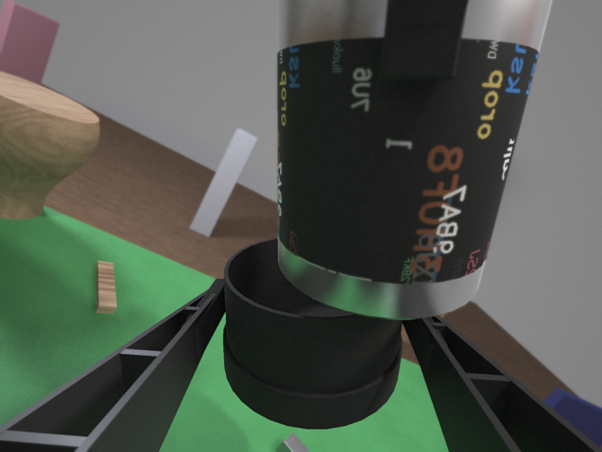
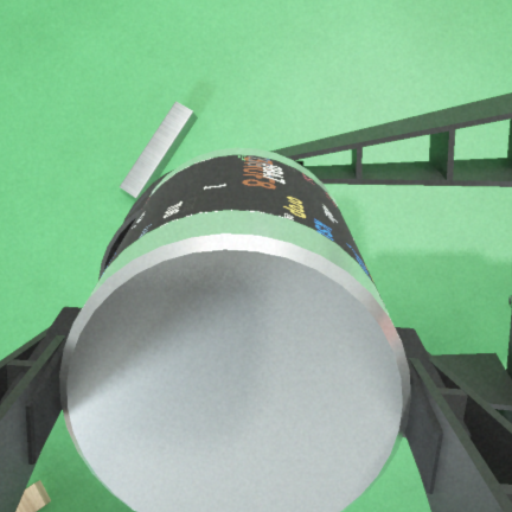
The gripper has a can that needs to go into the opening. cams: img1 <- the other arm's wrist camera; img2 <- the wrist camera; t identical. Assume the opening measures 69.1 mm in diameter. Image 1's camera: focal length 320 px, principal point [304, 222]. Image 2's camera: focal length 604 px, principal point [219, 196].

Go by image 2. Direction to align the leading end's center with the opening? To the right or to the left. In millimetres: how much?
left, 8 mm
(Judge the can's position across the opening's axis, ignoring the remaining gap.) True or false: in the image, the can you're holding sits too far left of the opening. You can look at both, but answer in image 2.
False
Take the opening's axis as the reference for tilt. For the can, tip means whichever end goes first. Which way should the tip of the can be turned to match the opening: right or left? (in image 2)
Right
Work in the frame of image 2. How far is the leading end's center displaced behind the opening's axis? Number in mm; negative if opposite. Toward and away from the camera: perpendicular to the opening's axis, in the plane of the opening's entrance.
-23
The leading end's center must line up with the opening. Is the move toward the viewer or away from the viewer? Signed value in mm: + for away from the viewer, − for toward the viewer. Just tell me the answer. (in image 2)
+23
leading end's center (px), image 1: [372, 263]
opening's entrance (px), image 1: [315, 266]
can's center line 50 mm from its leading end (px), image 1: [390, 111]
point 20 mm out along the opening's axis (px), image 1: [318, 219]
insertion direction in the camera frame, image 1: [-0.04, 0.95, 0.31]
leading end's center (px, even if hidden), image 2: [240, 250]
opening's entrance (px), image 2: [202, 295]
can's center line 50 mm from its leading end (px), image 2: [236, 328]
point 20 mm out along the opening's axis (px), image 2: [193, 323]
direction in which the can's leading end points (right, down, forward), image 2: [0.05, -0.27, 0.96]
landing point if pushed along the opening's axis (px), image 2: [242, 240]
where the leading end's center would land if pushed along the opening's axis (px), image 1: [369, 287]
